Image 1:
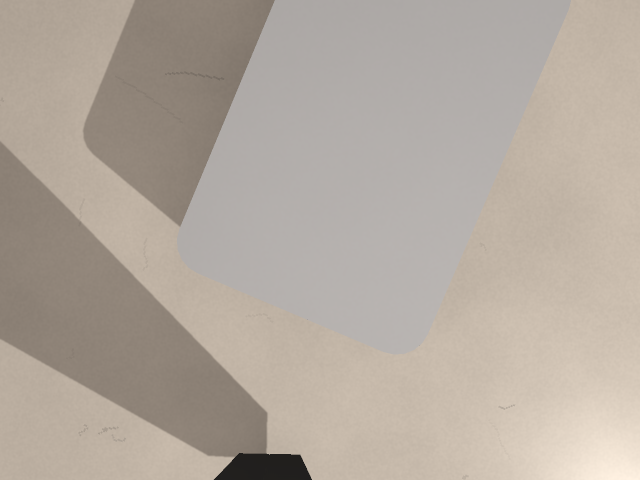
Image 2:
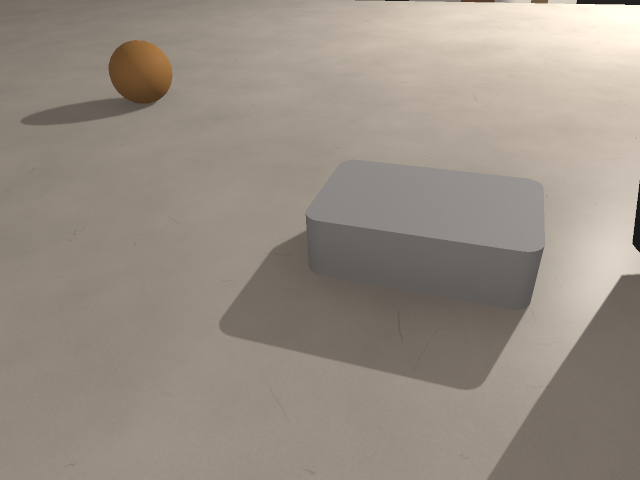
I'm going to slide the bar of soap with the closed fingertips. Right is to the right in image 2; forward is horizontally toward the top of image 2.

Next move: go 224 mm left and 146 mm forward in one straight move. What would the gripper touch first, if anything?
The bar of soap
